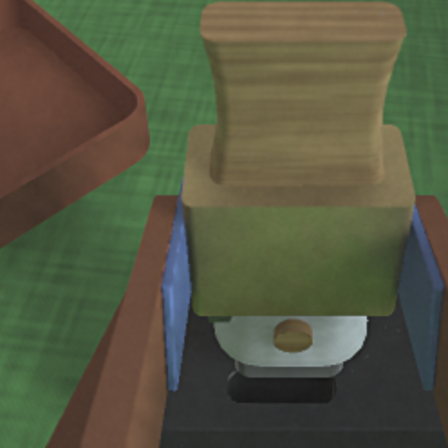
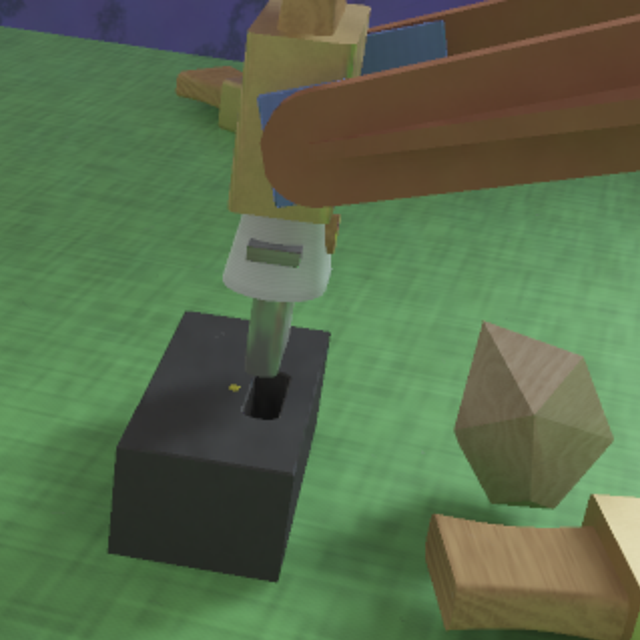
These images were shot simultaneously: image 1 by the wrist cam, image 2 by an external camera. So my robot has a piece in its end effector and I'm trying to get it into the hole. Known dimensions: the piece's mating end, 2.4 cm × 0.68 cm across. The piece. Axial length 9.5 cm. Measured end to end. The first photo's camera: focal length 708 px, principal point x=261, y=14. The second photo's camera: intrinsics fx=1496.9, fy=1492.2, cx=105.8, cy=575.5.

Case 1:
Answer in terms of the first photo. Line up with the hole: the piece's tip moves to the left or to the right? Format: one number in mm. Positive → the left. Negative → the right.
1.5
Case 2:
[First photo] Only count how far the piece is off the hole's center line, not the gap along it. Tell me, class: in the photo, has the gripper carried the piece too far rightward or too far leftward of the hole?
It has carried it too far rightward.
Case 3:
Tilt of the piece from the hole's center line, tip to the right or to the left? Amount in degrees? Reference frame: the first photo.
0 degrees
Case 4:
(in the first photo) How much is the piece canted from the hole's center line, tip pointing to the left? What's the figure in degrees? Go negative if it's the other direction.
0
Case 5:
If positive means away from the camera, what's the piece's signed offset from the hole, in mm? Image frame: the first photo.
+1.4 mm
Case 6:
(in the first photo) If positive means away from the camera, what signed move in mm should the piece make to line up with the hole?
-1.4 mm
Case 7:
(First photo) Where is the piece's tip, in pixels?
x=288, y=362
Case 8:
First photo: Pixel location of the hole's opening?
x=281, y=386
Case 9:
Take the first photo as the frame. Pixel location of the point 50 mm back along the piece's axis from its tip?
x=294, y=219
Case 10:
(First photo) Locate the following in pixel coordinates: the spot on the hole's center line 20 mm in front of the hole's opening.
x=282, y=338
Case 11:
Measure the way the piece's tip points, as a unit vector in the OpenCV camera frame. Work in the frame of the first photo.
[0.00, 0.81, 0.58]
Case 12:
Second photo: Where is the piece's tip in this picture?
x=266, y=354
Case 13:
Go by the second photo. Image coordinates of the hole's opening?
x=267, y=393
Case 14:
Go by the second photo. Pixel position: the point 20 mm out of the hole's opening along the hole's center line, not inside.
x=280, y=300
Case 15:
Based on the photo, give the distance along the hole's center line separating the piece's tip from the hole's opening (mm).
7.7 mm
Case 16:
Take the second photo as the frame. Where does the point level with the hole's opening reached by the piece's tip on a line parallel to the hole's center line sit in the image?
x=261, y=389
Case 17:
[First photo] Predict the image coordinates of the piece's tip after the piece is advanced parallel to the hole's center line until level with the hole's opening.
x=287, y=380
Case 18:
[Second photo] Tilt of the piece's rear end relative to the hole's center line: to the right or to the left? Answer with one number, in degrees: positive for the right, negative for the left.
0
